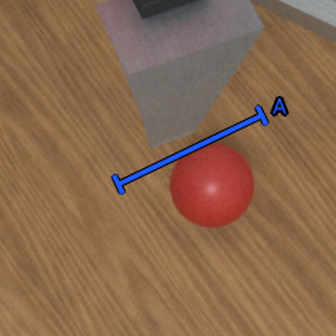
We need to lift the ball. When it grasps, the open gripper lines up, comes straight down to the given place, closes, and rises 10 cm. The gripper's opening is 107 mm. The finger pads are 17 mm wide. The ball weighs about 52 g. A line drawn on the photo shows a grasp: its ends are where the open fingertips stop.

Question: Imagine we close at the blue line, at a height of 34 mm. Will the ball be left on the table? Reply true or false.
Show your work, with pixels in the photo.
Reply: Open fingertips: [118, 184] and [261, 115]
Way in: clear.
The fingers overlap it by 14 mm from their tips.
They only catch its edge, so the first finger pushes it aside.
Answer: true
